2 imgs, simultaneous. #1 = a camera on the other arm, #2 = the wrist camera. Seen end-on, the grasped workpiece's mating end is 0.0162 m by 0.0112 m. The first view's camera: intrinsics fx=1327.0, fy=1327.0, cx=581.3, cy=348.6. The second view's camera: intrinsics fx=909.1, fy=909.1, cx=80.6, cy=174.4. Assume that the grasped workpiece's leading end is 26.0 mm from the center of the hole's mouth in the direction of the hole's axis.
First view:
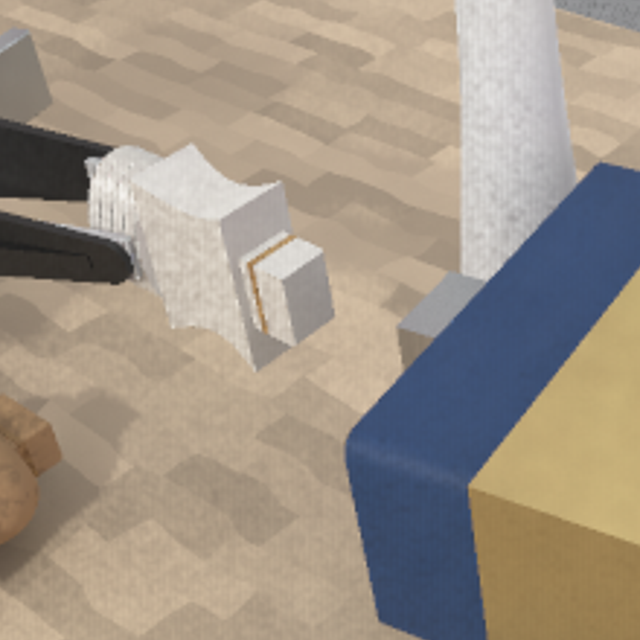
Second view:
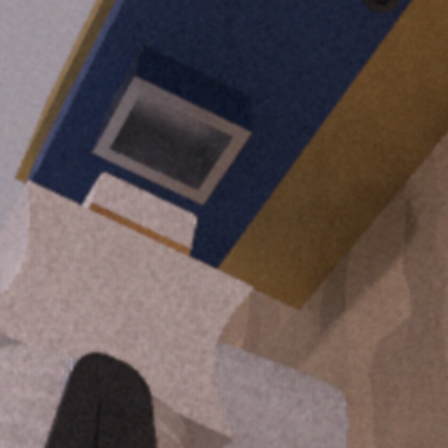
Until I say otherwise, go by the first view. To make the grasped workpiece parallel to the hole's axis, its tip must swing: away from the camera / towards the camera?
away
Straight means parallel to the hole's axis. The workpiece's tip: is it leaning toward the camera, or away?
toward
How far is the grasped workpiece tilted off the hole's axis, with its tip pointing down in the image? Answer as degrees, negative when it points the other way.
7
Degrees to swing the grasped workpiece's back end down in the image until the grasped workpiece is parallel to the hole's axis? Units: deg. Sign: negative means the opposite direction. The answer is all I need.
7
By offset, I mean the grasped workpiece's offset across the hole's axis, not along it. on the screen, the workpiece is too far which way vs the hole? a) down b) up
b
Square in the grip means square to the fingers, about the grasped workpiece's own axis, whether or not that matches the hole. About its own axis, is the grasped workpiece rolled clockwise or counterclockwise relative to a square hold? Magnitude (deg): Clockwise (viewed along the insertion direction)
0°
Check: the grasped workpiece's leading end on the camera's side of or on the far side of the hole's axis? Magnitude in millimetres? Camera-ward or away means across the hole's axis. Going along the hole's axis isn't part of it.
camera's side, 3 mm
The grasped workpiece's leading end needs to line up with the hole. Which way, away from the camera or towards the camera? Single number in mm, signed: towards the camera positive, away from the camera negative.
-3
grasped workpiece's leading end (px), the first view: (309,298)
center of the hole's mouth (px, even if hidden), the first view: (431,348)
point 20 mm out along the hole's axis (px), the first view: (340,321)
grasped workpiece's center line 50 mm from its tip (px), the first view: (137,217)
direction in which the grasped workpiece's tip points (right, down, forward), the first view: [0.81, 0.35, -0.47]
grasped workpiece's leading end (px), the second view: (135,214)
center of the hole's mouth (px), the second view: (170,142)
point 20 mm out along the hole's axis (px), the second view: (159,206)
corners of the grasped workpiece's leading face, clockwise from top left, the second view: (104,172), (194,215), (164,254), (79,214)
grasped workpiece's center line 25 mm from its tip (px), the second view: (99,339)
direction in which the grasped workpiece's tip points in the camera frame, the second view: [0.24, -0.65, 0.72]
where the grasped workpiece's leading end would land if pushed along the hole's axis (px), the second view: (152,130)
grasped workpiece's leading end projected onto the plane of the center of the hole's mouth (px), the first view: (426,333)
